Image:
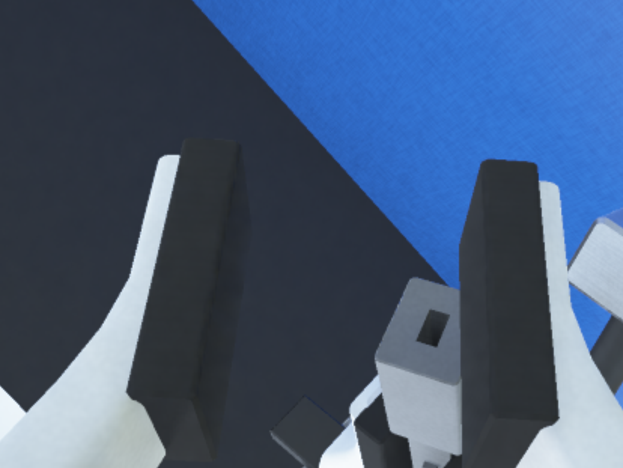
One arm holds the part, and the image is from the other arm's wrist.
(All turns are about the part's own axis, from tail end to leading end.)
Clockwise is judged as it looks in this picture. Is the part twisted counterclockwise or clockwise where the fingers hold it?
counterclockwise
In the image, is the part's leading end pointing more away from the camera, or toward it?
toward
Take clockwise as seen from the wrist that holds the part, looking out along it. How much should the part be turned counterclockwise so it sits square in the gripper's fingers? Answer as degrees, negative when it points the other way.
18.4
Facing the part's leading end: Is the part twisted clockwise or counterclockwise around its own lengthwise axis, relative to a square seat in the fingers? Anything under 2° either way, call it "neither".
counterclockwise
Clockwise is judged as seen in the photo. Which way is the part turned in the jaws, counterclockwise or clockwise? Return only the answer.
counterclockwise
